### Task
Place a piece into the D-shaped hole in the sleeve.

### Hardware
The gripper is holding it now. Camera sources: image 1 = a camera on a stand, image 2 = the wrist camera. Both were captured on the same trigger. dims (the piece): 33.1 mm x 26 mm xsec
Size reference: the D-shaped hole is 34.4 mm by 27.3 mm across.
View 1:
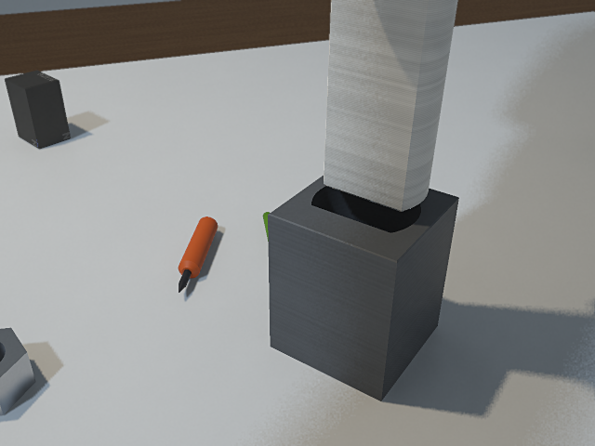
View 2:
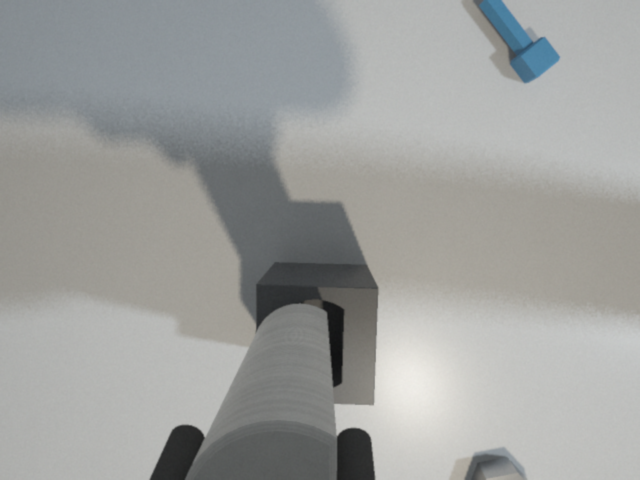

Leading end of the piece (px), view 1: (375, 187)
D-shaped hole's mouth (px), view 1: (365, 204)
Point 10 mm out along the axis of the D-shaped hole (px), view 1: (368, 176)
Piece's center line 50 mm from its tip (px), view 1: (390, 30)
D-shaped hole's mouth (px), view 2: (315, 345)
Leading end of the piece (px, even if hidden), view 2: (299, 348)
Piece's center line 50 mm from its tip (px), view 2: (292, 410)
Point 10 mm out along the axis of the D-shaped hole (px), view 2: (314, 355)
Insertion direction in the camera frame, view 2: [0.03, -0.10, 0.99]
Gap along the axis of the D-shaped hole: 4 mm
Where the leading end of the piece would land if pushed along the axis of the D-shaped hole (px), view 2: (300, 345)
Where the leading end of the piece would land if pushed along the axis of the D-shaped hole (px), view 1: (374, 197)
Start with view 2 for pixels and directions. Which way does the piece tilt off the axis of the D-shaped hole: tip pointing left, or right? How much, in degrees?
Left, 2°
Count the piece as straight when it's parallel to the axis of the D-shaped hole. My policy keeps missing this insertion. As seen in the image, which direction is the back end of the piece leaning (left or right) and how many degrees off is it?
Right, 2 degrees
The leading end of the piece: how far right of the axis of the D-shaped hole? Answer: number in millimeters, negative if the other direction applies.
-5
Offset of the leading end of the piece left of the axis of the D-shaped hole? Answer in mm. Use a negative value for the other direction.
5
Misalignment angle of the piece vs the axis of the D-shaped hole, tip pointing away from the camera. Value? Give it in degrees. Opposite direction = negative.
2
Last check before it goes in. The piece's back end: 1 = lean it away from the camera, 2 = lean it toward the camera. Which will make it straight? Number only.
1
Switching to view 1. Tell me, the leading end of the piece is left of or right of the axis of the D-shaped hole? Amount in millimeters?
Right, 2 mm
